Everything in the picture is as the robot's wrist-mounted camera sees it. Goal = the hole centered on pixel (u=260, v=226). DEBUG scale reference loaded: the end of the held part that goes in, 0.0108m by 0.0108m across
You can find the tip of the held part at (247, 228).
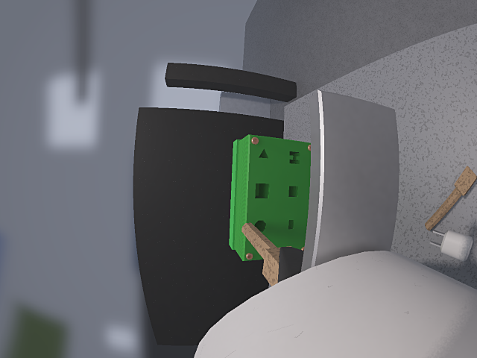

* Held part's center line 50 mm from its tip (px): (271, 254)
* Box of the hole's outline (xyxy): [254, 220, 266, 232]
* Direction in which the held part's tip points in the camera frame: [-0.25, -0.08, 0.97]
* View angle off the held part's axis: 26°
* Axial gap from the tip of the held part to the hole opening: 6.1 mm
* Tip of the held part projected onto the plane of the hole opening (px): (245, 226)
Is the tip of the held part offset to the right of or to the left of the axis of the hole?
Left
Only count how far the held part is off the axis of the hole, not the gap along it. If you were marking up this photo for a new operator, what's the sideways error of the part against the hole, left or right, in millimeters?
Left, 13.8 mm
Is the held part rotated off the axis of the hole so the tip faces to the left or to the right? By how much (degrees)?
0°
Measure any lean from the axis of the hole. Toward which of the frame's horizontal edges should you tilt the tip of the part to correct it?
Toward the bottom edge
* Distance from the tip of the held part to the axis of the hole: 13.8 mm
